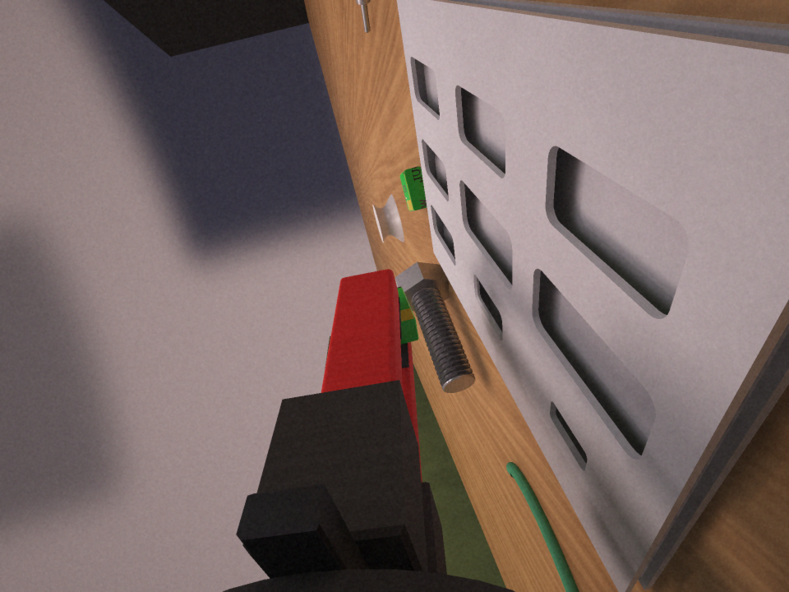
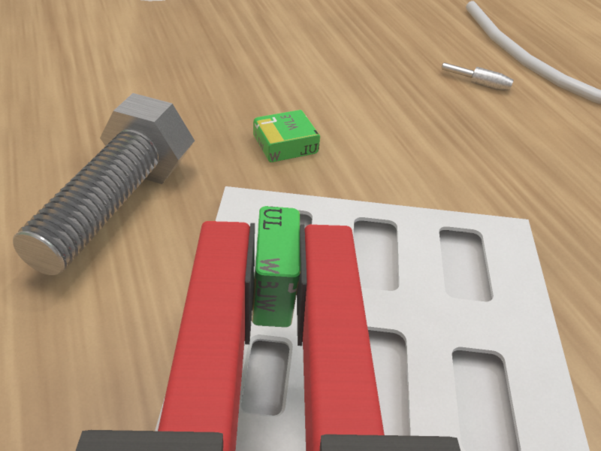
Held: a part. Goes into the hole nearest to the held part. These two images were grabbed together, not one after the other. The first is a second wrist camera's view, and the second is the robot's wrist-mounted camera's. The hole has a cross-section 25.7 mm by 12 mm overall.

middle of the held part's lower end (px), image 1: [410, 311]
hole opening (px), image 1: [487, 306]
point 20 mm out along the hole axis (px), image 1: [436, 320]
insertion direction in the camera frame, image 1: [0.96, -0.27, 0.05]
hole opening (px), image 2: [266, 373]
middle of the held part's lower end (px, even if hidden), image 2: [272, 291]
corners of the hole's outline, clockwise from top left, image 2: [252, 336], [290, 340], [281, 414], [239, 409]
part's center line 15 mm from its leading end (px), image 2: [277, 254]
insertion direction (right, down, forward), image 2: [-0.06, 0.72, 0.69]
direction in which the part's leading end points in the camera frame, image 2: [-0.11, 0.71, 0.69]
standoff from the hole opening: 28.0 mm
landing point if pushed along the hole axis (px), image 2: [270, 349]
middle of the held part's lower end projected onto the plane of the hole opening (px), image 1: [478, 292]
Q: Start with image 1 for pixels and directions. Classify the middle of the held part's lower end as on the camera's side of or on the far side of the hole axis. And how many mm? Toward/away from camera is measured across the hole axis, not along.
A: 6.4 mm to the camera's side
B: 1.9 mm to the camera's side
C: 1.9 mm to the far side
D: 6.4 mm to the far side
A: D
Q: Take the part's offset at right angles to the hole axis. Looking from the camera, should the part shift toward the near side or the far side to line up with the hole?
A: Near side
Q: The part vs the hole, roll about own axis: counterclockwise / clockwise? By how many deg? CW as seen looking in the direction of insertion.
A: 5.9° counterclockwise
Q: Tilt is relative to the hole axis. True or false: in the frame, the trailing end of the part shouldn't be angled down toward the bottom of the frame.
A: False
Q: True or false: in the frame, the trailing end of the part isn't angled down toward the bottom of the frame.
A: True
